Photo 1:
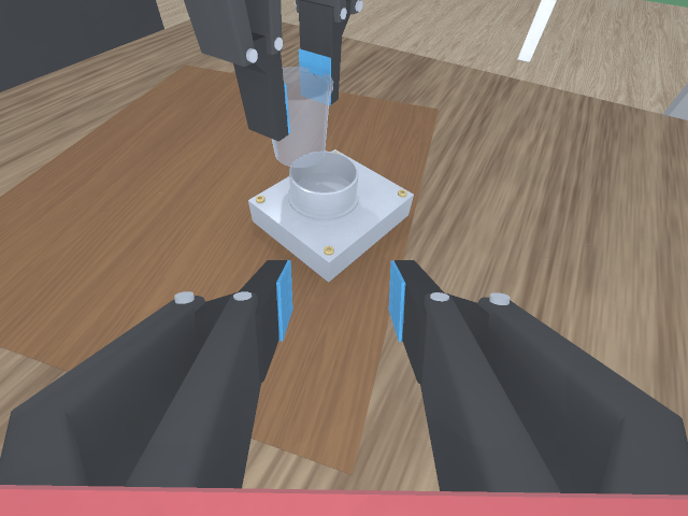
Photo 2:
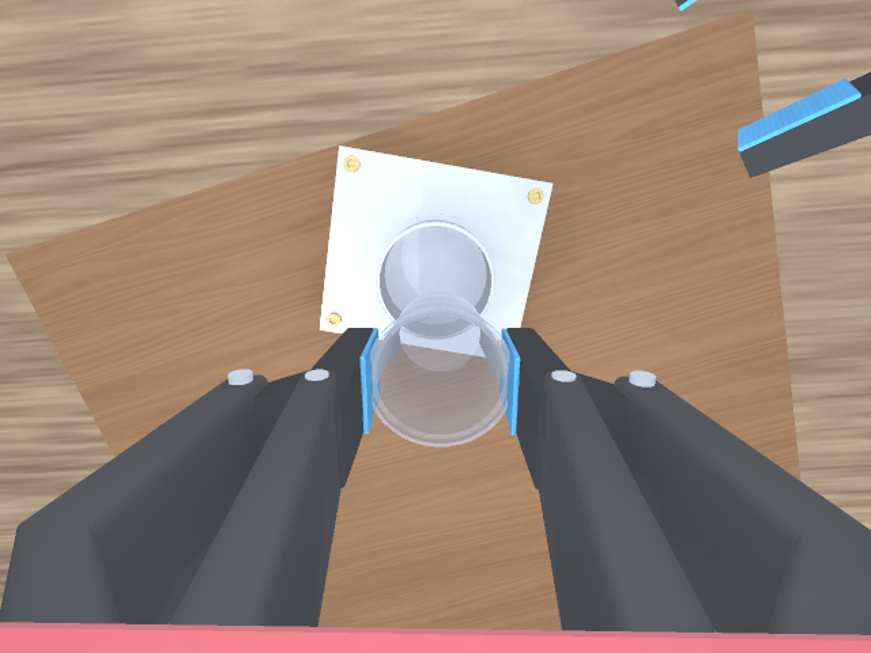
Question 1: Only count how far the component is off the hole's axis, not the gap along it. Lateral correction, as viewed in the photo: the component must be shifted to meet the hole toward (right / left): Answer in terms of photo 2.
Left
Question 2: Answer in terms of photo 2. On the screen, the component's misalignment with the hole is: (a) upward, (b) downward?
(b) downward
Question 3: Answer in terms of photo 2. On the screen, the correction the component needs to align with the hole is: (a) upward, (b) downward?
(a) upward
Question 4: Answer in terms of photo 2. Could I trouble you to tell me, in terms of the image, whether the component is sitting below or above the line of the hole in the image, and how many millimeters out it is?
Below, 16 mm
